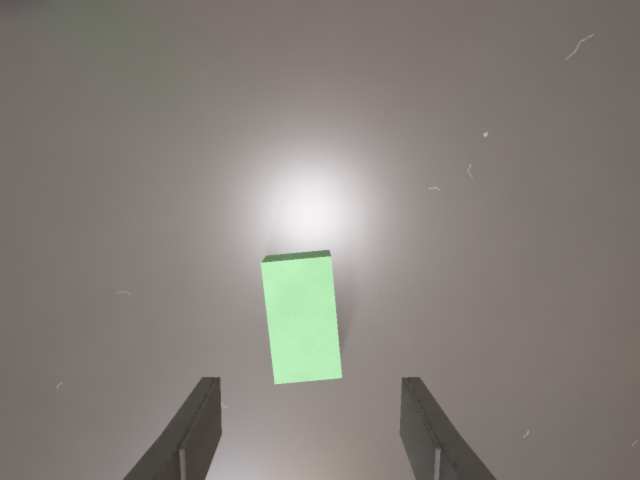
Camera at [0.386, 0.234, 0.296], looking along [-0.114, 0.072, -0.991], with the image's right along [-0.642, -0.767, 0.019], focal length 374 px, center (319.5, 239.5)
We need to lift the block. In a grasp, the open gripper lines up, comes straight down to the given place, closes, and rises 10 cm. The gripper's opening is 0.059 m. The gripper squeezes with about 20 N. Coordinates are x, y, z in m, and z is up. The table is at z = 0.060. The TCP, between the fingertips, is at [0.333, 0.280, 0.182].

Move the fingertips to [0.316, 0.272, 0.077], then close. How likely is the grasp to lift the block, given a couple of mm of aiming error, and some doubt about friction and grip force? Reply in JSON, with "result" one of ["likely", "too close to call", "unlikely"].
{"result": "unlikely"}

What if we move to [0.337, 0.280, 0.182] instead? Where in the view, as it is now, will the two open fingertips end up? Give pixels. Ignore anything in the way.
[213, 397] and [393, 397]

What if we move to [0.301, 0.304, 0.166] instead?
[242, 477] and [394, 476]
